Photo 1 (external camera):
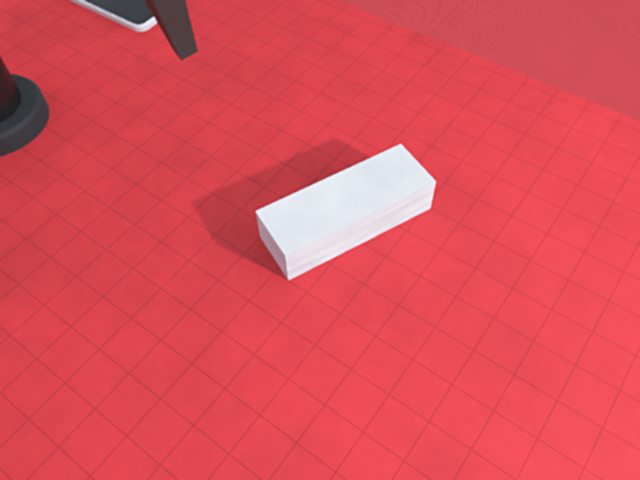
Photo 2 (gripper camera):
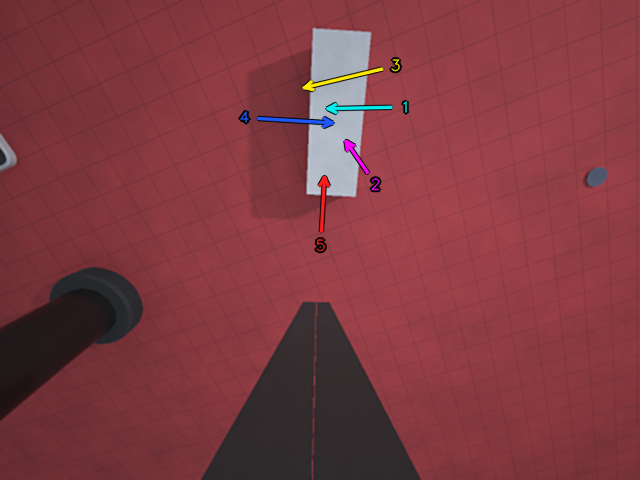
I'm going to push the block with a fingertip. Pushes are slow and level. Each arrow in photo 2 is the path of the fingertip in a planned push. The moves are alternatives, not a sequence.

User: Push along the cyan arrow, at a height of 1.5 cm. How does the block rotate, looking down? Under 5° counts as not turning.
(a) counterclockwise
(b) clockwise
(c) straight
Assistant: a

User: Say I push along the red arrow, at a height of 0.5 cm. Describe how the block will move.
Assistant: It slides along with almost no turn.

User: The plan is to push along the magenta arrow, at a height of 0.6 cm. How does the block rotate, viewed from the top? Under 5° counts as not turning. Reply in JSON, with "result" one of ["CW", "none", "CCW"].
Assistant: {"result": "CW"}
